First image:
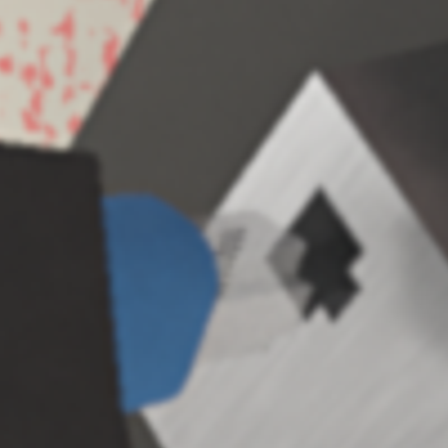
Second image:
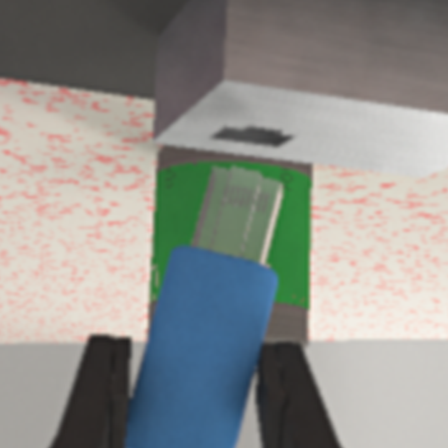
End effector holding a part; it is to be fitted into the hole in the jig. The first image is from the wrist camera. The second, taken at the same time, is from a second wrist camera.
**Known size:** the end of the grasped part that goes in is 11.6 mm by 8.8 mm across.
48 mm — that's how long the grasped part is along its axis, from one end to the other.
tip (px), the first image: (262, 279)
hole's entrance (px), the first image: (313, 254)
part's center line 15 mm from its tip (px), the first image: (152, 297)
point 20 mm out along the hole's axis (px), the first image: (150, 305)
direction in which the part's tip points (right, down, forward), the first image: [0.75, -0.02, 0.66]
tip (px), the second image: (248, 179)
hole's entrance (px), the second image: (252, 137)
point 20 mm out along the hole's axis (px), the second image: (248, 252)
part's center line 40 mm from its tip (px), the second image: (185, 413)
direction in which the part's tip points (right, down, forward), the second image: [0.26, -0.92, 0.28]
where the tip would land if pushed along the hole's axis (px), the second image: (249, 134)
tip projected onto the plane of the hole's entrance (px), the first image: (324, 259)

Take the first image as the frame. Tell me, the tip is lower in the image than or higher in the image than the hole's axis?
lower

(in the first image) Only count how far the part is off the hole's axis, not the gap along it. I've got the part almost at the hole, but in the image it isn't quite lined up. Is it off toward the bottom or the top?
bottom

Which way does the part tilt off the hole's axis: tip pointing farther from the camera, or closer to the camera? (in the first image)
farther

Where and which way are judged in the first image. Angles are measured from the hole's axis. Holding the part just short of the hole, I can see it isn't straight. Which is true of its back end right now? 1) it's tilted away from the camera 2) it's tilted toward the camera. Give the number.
2

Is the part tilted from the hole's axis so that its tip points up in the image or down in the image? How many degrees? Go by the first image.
down, 5°

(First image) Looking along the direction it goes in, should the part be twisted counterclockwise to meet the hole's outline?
No.
